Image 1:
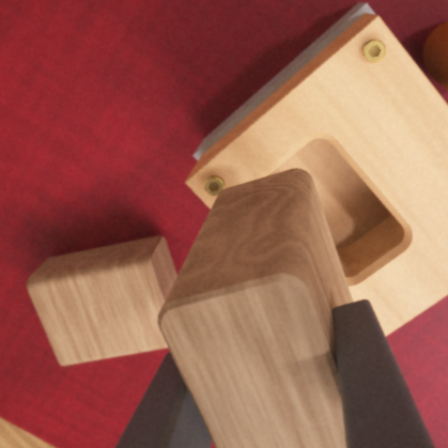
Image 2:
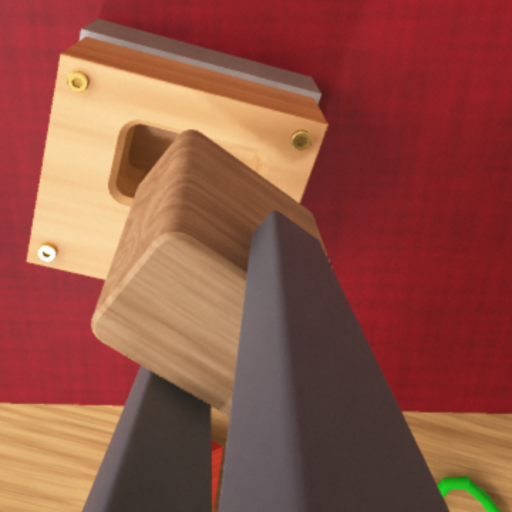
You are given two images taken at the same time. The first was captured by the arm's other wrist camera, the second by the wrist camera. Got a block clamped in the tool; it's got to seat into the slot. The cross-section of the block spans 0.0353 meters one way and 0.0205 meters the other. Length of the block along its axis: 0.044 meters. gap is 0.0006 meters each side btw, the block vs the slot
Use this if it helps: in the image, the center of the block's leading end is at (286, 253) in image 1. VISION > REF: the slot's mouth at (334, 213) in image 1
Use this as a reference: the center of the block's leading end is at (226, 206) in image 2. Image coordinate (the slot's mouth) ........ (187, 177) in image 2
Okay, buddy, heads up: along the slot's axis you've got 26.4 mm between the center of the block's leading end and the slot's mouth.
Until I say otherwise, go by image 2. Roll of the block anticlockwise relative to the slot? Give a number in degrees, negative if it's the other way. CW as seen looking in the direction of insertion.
-22

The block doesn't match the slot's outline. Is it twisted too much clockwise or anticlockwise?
clockwise

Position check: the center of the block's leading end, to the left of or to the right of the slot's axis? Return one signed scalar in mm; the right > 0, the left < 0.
9.7

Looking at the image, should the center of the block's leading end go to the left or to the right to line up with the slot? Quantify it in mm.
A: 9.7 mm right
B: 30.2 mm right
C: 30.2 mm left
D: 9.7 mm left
D

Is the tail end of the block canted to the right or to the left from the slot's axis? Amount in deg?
Right, 1 degree

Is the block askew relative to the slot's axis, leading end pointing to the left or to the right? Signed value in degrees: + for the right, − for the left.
-1

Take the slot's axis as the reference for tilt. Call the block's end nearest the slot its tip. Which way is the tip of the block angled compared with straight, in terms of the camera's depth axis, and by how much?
Away from the camera, 2°

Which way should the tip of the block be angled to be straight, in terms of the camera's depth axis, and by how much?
Toward the camera, 2°

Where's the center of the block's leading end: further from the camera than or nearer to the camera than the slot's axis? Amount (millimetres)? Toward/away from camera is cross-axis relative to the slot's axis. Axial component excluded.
Nearer, 6.5 mm

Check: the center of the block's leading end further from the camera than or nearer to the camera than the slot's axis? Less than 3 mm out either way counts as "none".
Nearer
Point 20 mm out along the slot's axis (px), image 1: (340, 246)
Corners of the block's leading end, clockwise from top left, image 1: (216, 193), (305, 166), (353, 310), (270, 330)
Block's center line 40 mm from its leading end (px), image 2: (230, 329)
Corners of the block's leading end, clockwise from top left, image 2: (188, 126), (315, 217), (260, 278), (135, 194)
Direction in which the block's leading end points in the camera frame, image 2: [-0.02, -0.33, 0.94]
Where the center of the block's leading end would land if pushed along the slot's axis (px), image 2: (226, 158)
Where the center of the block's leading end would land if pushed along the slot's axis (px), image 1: (289, 208)
